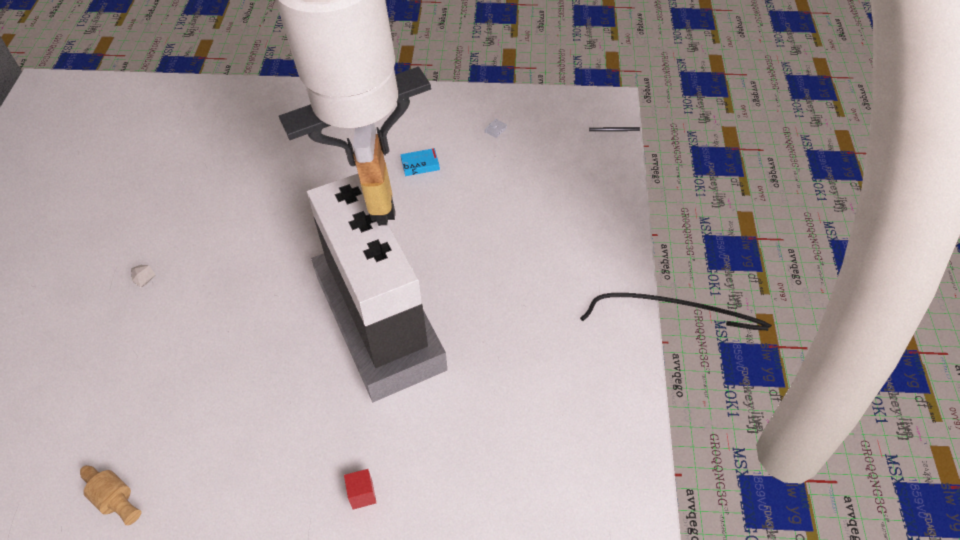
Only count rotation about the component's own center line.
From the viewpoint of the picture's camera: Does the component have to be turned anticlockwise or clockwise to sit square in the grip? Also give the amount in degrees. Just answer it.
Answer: 25 degrees anticlockwise
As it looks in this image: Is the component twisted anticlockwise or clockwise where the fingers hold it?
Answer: clockwise
